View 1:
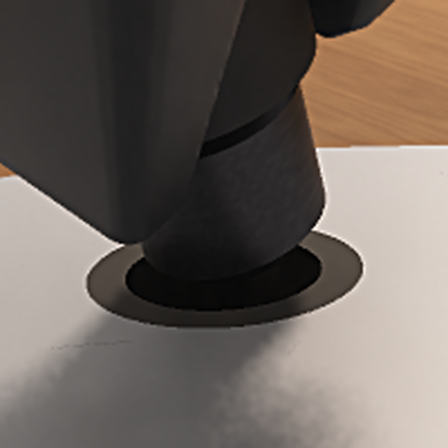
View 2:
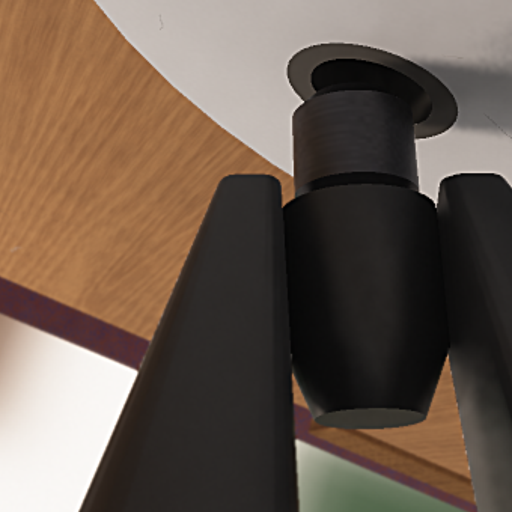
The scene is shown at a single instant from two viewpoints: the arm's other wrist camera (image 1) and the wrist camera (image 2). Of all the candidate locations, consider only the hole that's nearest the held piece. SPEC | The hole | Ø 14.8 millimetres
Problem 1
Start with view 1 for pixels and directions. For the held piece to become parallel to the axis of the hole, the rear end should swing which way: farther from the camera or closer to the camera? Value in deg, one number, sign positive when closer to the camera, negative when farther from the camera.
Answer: -14
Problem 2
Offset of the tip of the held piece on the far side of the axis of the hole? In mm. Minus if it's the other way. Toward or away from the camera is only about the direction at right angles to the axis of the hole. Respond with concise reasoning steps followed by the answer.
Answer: View 1: tip at (238, 242), hole at (222, 272)
View 2: tip at (350, 101), hole at (370, 93)
Let g be the gap along the axis, d the offset away from view 1's camera, and s the offset to the right in view 1
s ≈ 1.2 mm
In view 1 it looks 2.2 mm out along the axis: 0.93 g + 0.37 d = 2.2
In view 2 it looks -1.9 mm across the axis (right is positive): -0.73 d - 0.69 s = -1.9
Solving: g = 1.8 mm, d = 1.5 mm
So: 1.5
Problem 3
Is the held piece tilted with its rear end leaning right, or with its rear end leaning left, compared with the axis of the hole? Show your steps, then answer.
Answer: Tip at (238, 242)
10 mm back along its center line: (206, 127)
If it were straight, that would be at (236, 107)
The difference has a component of 31.1 px left
At about 14.14 px/mm, that's 31.1 / 14.14 = 2.2 mm
Its rear end leans asin(2.2 / 10) = 13° that way, so its tip points right
So: left
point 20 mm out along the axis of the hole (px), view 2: (322, 247)
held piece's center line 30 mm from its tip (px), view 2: (366, 359)
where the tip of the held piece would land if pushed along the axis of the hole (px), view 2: (354, 89)
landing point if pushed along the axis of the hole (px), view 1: (239, 264)
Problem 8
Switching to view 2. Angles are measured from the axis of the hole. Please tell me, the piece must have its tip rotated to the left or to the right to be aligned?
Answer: To the right.
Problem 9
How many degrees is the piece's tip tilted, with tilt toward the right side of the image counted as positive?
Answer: -19°
